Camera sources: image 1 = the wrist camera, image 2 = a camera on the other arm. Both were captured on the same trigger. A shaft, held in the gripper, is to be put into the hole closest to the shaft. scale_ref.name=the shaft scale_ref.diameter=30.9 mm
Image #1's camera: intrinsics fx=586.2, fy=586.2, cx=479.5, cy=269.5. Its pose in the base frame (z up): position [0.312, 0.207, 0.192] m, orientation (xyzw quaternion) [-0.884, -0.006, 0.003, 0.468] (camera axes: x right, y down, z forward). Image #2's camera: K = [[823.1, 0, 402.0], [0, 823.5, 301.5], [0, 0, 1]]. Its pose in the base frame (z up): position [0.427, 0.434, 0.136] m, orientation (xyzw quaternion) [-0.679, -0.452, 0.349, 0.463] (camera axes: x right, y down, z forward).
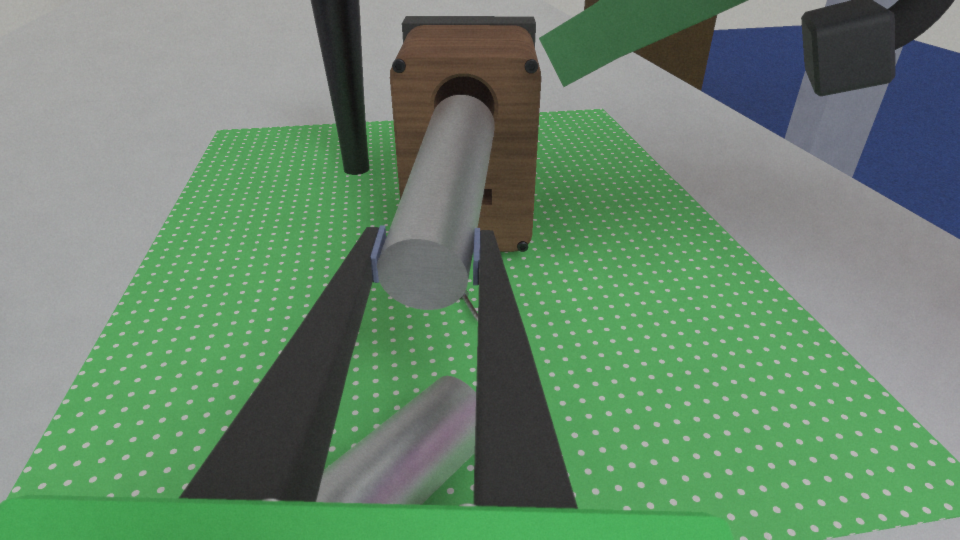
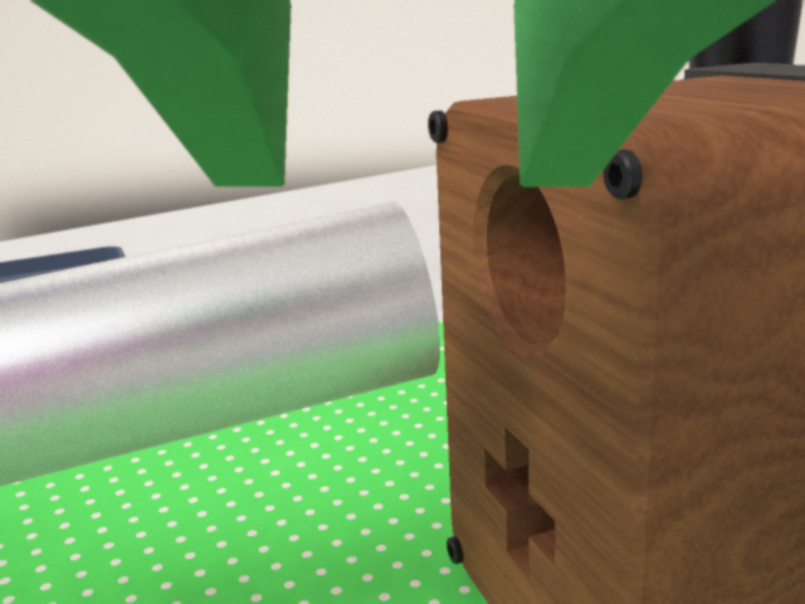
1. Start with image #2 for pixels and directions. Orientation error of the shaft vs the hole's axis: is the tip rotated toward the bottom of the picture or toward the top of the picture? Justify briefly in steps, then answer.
Tip at [410, 289]
50 mm back along its center line: [115, 357]
If it were straight, that would be at [108, 340]
The difference has a component of 18.7 px toward the bottom of the picture
At about 6.34 px/mm, that's 18.7 / 6.34 = 2.9 mm
Its back end leans asin(2.9 / 50) = 3° that way, so its tip points toward the top of the picture
So: Up
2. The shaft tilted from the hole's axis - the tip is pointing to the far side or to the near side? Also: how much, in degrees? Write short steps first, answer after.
If it were straight, the shaft would be seen about 71° from end-on
It's seen about 77° from end-on
Its back end leans 77 - 71 = 6° to the far side, so its tip points to the near side
So: Near side, 6°
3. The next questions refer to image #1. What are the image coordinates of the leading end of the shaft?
[462, 125]
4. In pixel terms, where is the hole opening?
[464, 108]
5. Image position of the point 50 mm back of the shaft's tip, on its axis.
[448, 178]
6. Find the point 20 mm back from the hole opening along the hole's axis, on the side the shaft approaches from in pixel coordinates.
[462, 122]
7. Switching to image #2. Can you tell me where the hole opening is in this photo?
[514, 262]
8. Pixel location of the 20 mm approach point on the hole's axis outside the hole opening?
[411, 280]
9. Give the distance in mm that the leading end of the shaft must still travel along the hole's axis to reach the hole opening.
20.3 mm
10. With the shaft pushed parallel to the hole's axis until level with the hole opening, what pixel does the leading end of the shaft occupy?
[515, 271]
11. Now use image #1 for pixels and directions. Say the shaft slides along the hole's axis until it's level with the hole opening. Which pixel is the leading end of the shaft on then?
[464, 111]
